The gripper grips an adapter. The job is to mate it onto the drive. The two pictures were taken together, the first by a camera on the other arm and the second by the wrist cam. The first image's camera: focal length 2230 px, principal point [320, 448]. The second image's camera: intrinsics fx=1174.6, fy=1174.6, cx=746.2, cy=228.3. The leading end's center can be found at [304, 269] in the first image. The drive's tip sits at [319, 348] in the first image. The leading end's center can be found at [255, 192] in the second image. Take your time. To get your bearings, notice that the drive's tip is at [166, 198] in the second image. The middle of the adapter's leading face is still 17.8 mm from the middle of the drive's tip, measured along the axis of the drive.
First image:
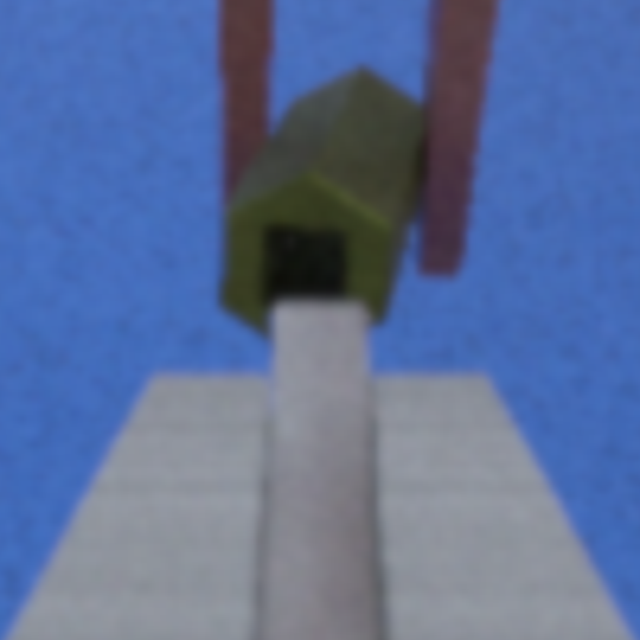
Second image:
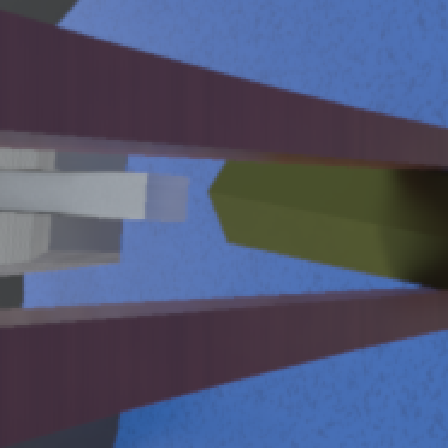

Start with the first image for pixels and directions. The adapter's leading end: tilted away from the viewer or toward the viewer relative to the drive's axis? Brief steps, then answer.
Leading end at [304, 269]
30 mm back along its center line: [342, 180]
If it were straight, that would be at [306, 166]
The difference has a component of 13.0 px away from the viewer
At about 10.91 px/mm, that's 13.0 / 10.91 = 1.2 mm
Its rear end leans asin(1.2 / 30) = 2° that way, so its leading end points toward the viewer
So: Toward

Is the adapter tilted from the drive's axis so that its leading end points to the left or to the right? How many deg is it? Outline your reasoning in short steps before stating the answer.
Leading end at [304, 269]
30 mm back along its center line: [342, 180]
If it were straight, that would be at [306, 166]
The difference has a component of 36.1 px to the right
At about 11.23 px/mm, that's 36.1 / 11.23 = 3.2 mm
Its rear end leans asin(3.2 / 30) = 6° that way, so its leading end points to the left
So: Left, 6 deg

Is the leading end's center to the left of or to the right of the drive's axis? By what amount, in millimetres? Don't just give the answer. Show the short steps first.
Leading end at [304, 269], drive at [319, 348]
Gap along the axis ≈ 17.8 mm
Pushed straight on, it lands at [302, 347]
Its miss has a component of 17.1 px to the left
Scale that way ≈ 14.46 px/mm
Offset = 17.1 / 14.46 = 1.2 mm
So: Left, 1.2 mm
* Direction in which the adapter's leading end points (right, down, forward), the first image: [-0.11, 0.34, -0.93]
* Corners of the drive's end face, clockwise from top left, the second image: [147, 172], [189, 176], [185, 222], [143, 219]
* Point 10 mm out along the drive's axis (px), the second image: [215, 200]
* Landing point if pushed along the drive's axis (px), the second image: [167, 189]
